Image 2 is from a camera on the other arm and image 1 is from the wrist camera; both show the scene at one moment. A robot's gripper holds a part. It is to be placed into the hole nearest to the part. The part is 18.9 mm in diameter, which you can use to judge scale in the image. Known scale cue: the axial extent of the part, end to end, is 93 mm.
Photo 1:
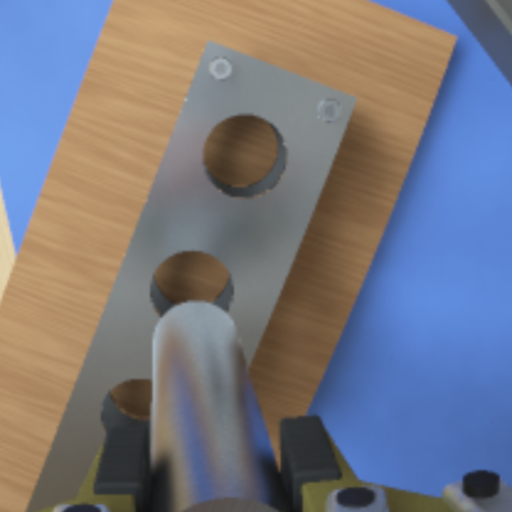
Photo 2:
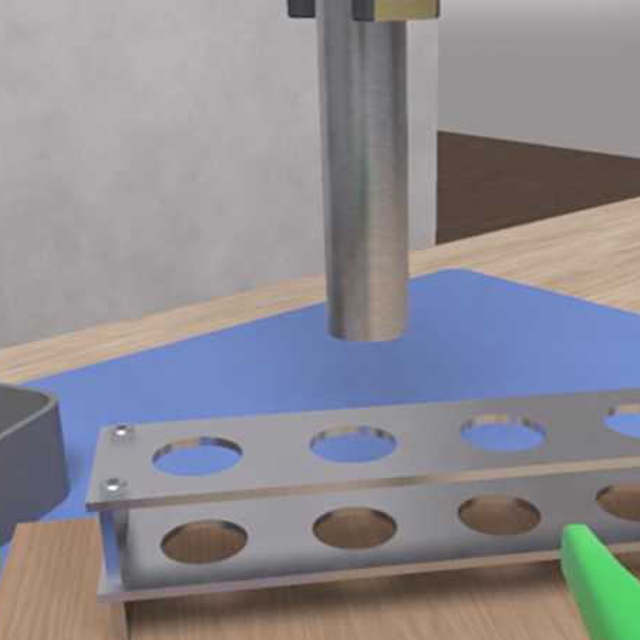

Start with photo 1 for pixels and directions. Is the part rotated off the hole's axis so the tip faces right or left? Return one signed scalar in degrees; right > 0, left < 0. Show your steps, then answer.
Tip at (195, 341)
50 mm back along its center line: (208, 429)
If it were straight, that would be at (196, 427)
The difference has a component of 11.3 px right
At about 5.97 px/mm, that's 11.3 / 5.97 = 1.9 mm
Its rear end leans asin(1.9 / 50) = 2° that way, so its tip points left
So: -2
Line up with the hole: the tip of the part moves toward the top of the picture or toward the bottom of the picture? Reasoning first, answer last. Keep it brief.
Tip at (195, 341), hole at (191, 291)
Gap along the axis ≈ 27.3 mm
Pushed straight in, it lands at (195, 310)
Its miss has a component of 19.1 px toward the bottom of the picture
Scale that way ≈ 3.81 px/mm
Offset = 19.1 / 3.81 = 5.0 mm
So: Up
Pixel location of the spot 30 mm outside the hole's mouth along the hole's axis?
(191, 323)
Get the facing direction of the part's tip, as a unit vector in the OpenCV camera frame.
[-0.03, -0.01, 1.00]
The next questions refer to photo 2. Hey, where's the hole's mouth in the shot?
(353, 443)
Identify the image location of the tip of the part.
(368, 329)
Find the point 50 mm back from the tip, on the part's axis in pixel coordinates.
(363, 104)
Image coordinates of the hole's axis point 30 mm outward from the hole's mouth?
(351, 323)
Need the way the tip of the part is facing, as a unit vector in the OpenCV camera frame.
[0.02, 0.94, 0.34]
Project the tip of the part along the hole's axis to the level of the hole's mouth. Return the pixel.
(369, 437)
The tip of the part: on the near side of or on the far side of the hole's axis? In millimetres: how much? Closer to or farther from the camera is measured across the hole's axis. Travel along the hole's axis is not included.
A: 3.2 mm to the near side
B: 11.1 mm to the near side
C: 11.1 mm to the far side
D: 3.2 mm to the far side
D
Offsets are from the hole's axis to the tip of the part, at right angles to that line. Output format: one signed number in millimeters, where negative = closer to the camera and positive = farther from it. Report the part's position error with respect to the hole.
3.2
